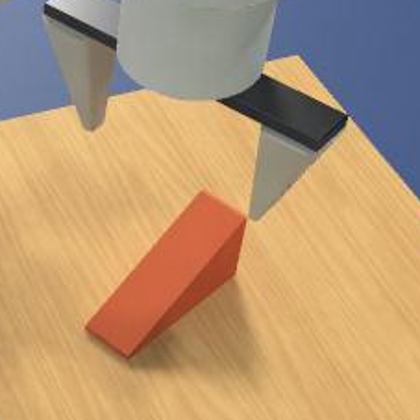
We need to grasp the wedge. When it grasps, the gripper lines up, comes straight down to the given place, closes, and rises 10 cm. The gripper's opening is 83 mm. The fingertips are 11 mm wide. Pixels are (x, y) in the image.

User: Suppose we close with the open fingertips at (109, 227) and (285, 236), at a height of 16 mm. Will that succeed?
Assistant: No.
